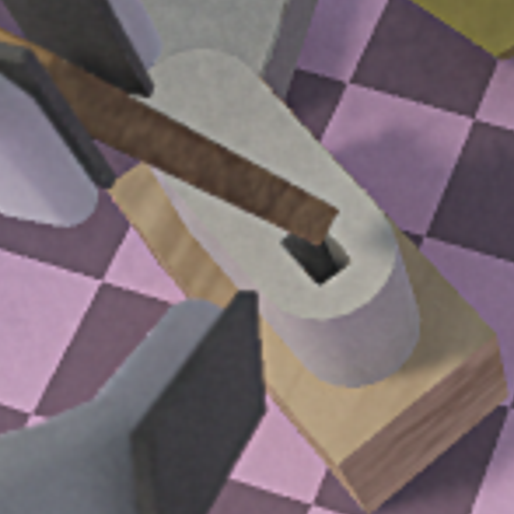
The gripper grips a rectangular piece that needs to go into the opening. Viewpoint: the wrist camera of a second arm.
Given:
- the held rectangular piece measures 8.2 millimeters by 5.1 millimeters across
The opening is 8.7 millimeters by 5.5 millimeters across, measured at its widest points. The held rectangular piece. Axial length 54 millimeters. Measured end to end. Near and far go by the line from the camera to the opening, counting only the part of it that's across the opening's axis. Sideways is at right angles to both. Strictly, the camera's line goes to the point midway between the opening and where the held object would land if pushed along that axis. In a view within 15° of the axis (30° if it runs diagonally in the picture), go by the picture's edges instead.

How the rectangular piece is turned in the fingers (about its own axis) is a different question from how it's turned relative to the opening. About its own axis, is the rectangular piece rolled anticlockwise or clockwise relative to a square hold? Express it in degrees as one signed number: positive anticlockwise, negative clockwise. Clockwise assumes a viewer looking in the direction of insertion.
-18.9
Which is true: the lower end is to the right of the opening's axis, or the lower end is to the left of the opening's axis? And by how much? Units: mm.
0.4 mm right
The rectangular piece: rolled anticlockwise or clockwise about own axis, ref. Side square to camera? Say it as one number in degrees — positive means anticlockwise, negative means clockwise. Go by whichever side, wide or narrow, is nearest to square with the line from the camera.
0.1
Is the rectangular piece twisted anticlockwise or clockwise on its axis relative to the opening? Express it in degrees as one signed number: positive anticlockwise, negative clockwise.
18.4
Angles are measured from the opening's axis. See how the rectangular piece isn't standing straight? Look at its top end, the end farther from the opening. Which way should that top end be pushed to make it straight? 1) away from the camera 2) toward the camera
1
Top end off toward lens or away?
toward
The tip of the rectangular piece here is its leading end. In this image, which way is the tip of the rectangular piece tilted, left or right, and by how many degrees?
Right, 19.2 degrees
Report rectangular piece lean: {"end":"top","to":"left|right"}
{"end":"top","to":"left"}
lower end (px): [304, 215]
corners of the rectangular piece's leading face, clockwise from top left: [289, 183], [341, 210], [321, 247], [268, 220]
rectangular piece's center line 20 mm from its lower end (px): [217, 171]
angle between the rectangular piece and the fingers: 19.3°
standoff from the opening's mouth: 14.0 mm
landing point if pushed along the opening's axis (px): [325, 261]
